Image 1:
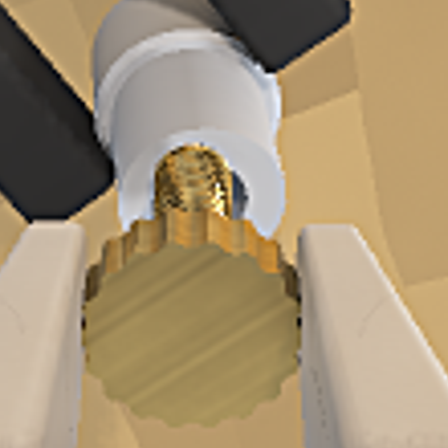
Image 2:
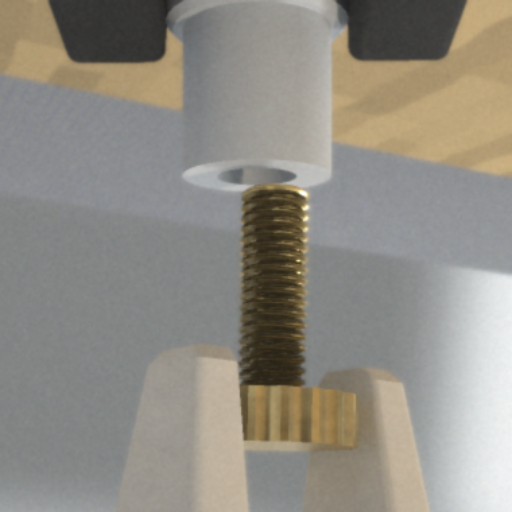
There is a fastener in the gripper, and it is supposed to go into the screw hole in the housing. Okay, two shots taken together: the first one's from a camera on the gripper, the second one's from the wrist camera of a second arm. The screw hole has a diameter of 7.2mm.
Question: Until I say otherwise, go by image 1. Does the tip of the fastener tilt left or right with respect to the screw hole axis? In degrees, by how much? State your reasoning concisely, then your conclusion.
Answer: Tip at (193, 176)
20 mm back along its center line: (192, 323)
If it were straight, that would be at (219, 344)
The difference has a component of 23.6 px left
At about 15.51 px/mm, that's 23.6 / 15.51 = 1.5 mm
Its back end leans asin(1.5 / 20) = 4° that way, so its tip points right
Answer: right, 4°
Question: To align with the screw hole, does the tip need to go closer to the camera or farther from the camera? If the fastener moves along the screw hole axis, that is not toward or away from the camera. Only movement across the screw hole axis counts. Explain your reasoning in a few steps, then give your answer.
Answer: Image 1: tip at (193, 176), screw hole at (202, 201)
Image 2: tip at (275, 193), screw hole at (256, 176)
Let g be the gap along the axis, d the offset away from image 1's camera, and s the offset to the right in image 1
s ≈ -0.4 mm
In image 1 it looks -2.0 mm out along the axis: 0.56 g + 0.83 d = -2.0
In image 2 it looks 1.4 mm out along the axis: 0.98 g + 0.19 d + 0.11 s = 1.4
Solving: g = 2.2 mm, d = -3.9 mm
Answer: farther
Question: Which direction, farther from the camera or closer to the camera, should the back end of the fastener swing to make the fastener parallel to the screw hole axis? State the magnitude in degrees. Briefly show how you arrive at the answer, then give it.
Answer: Tip at (193, 176)
20 mm back along its center line: (192, 323)
If it were straight, that would be at (219, 344)
The difference has a component of 22.7 px closer to the camera
At about 11.93 px/mm, that's 22.7 / 11.93 = 1.9 mm
Its back end leans asin(1.9 / 20) = 5° that way, so its tip points farther from the camera
Answer: farther, 5°
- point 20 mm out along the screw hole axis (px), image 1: (229, 365)
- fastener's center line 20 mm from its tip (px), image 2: (270, 425)
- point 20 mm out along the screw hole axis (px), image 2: (256, 399)
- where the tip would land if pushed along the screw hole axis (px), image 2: (275, 167)
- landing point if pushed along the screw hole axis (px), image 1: (190, 161)
